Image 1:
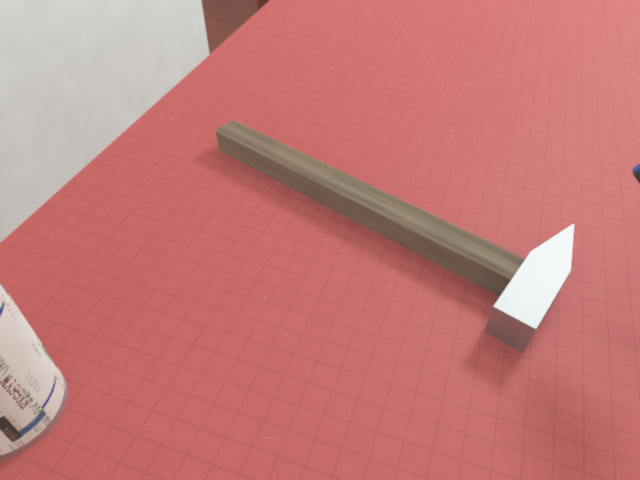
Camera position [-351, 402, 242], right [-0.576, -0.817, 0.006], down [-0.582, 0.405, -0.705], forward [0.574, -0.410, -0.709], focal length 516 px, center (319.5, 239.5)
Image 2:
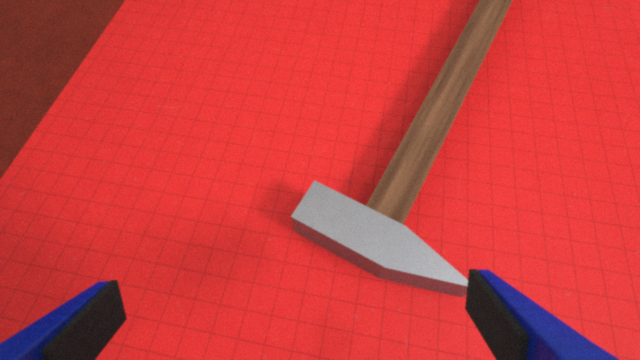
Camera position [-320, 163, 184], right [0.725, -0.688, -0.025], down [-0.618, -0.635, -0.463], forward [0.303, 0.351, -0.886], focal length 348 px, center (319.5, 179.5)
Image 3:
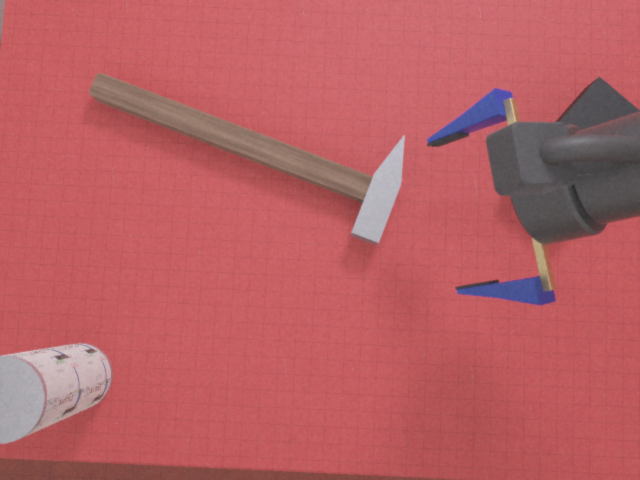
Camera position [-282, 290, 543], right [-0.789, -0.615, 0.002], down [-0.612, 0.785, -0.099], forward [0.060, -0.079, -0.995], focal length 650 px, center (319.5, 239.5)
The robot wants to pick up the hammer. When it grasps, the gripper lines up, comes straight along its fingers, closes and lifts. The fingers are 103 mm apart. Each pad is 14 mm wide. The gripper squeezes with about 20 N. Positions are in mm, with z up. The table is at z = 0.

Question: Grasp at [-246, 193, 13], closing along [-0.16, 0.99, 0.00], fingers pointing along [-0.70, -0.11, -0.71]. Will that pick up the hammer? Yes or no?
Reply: Yes
